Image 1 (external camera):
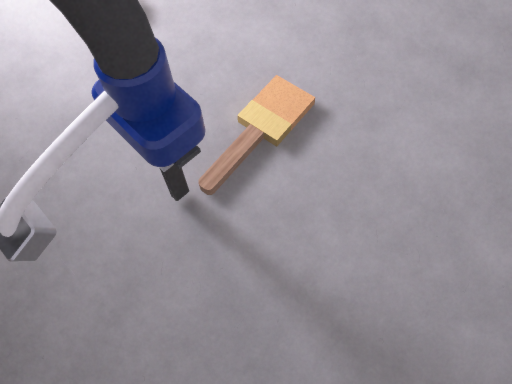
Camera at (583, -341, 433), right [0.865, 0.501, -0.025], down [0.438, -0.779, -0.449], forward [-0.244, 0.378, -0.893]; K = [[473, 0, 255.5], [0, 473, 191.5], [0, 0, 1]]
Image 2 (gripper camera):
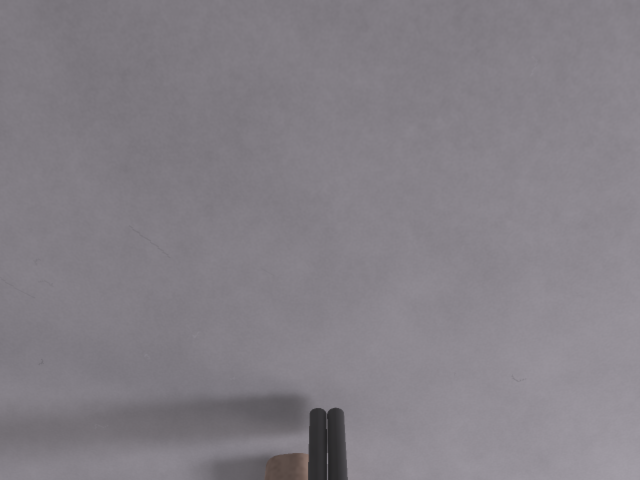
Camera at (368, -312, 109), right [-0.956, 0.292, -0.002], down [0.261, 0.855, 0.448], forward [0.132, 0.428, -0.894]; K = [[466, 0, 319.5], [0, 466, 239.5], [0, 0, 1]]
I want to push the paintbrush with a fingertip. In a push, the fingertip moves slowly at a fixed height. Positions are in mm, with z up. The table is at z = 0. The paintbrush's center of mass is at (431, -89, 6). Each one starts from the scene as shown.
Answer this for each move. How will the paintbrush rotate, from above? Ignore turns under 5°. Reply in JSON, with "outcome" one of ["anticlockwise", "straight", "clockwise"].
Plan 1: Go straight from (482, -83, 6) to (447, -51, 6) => {"outcome": "anticlockwise"}
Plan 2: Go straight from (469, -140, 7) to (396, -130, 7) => {"outcome": "clockwise"}
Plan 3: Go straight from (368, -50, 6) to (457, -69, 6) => {"outcome": "clockwise"}
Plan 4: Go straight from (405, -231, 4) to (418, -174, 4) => {"outcome": "straight"}
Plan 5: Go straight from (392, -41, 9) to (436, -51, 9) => {"outcome": "clockwise"}
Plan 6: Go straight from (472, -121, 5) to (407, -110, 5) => {"outcome": "clockwise"}
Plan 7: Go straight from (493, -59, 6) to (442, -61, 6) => {"outcome": "anticlockwise"}
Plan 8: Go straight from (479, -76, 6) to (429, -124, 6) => {"outcome": "clockwise"}
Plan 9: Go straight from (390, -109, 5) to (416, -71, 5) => {"outcome": "clockwise"}
